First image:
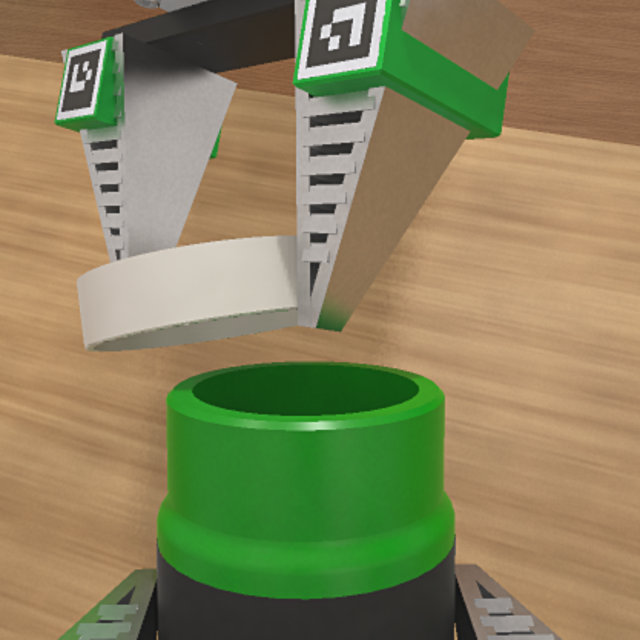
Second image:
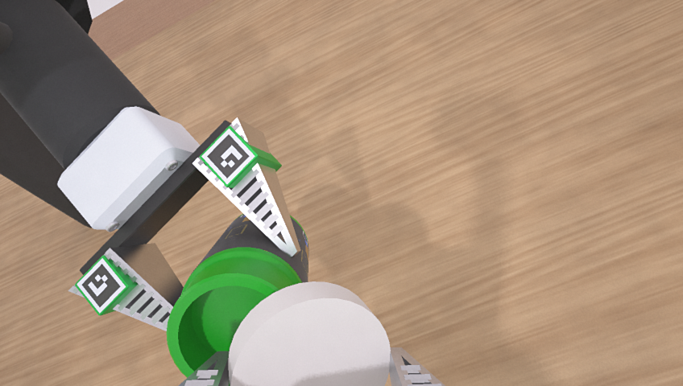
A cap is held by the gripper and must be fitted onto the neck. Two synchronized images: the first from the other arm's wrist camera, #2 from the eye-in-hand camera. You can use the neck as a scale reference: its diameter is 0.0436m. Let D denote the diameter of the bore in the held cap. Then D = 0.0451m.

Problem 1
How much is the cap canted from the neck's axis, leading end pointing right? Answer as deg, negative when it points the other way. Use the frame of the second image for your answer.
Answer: -15.1
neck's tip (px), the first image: (306, 386)
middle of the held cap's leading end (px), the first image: (222, 330)
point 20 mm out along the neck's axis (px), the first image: (305, 260)
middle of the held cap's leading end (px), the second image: (306, 352)
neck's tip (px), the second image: (234, 337)
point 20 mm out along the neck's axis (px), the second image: (220, 374)
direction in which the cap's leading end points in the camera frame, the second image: [-0.32, -0.20, 0.92]
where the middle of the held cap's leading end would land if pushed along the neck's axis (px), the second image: (306, 341)
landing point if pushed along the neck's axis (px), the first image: (222, 364)
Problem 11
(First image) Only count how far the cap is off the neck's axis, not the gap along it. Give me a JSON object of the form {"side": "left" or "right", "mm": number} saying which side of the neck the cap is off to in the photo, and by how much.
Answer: {"side": "left", "mm": 14.0}
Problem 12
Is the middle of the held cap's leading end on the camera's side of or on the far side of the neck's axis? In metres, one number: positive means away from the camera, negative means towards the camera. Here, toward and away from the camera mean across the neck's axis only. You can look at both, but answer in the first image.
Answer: 0.0191
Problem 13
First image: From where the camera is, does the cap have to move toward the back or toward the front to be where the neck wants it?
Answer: front
